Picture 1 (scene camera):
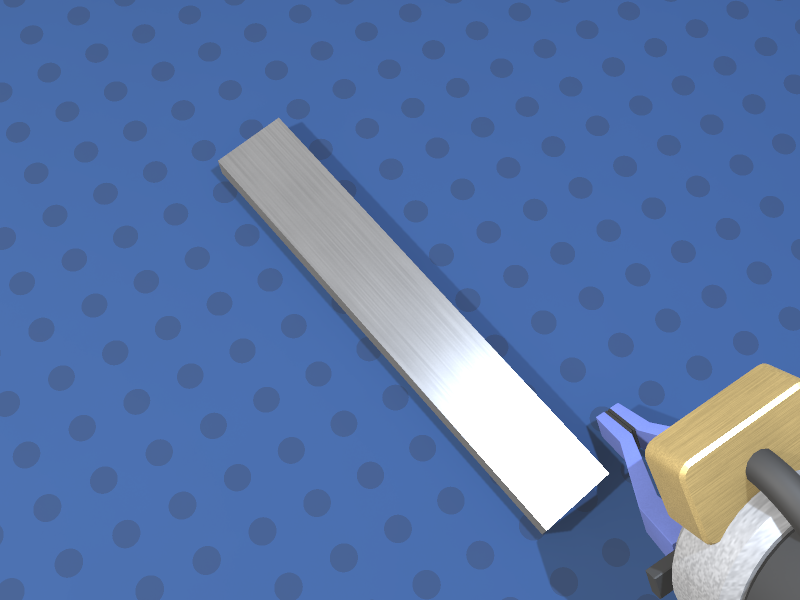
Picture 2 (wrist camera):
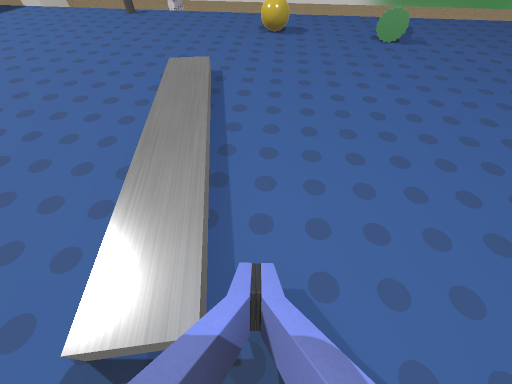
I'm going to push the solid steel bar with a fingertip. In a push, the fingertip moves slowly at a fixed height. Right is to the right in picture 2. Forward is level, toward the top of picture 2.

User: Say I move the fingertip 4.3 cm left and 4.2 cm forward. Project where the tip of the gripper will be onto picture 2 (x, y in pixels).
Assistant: (173, 196)

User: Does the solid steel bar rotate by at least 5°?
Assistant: Yes.

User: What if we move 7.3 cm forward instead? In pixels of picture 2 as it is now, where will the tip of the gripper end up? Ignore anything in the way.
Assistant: (256, 158)

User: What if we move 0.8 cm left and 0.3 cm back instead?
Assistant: (234, 286)

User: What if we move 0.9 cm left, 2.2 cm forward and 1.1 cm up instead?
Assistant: (234, 216)
